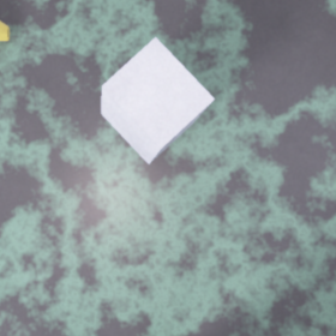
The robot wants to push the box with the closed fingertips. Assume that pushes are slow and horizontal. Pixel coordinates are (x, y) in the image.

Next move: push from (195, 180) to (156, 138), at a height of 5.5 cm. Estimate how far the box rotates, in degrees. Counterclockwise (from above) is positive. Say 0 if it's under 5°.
-8
